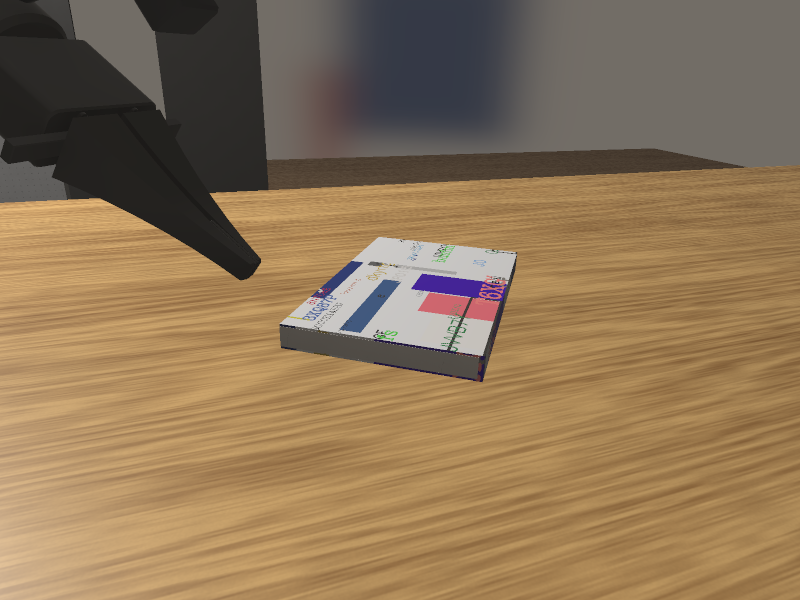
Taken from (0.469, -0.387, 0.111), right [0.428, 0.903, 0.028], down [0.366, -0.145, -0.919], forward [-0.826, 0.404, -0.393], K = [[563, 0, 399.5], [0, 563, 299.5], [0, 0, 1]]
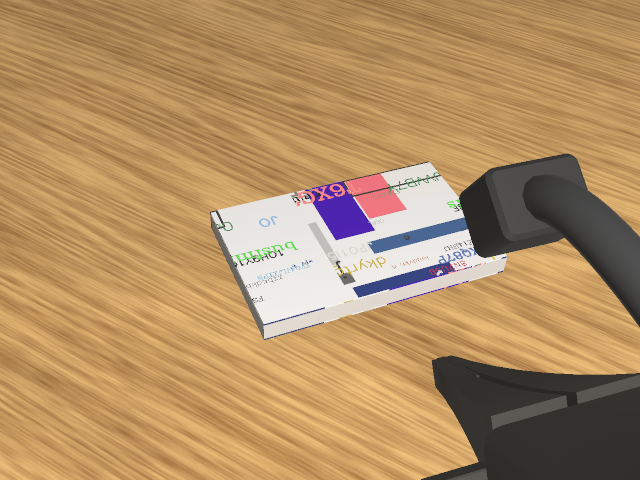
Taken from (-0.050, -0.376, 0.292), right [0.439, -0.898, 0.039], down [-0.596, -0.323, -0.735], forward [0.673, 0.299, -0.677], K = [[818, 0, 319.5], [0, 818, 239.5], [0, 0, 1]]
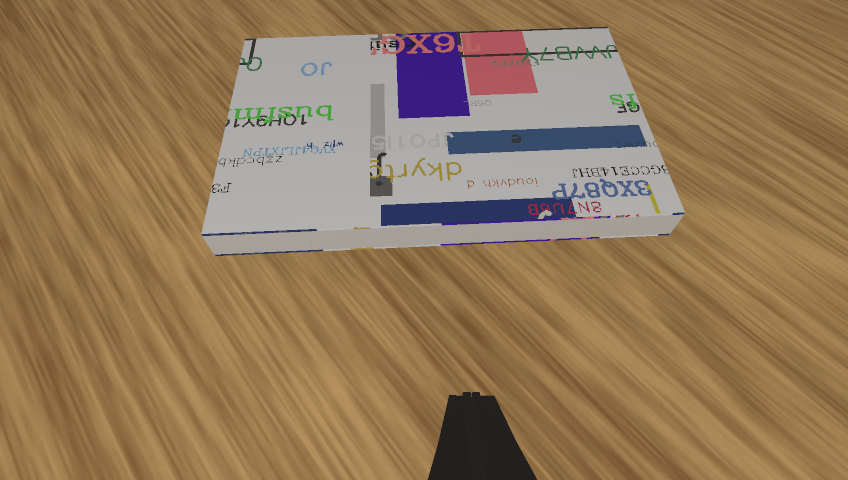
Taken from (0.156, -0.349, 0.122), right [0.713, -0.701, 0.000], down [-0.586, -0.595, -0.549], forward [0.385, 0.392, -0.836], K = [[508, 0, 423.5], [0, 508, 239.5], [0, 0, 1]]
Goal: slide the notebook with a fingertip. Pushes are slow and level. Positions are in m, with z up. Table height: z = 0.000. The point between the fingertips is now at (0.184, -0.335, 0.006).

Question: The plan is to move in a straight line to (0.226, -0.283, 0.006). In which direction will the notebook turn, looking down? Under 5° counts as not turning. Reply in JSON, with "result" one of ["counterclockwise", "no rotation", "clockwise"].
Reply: {"result": "no rotation"}

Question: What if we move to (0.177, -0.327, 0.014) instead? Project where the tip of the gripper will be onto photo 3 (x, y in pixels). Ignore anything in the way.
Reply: (422, 401)

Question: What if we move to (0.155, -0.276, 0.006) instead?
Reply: (216, 324)
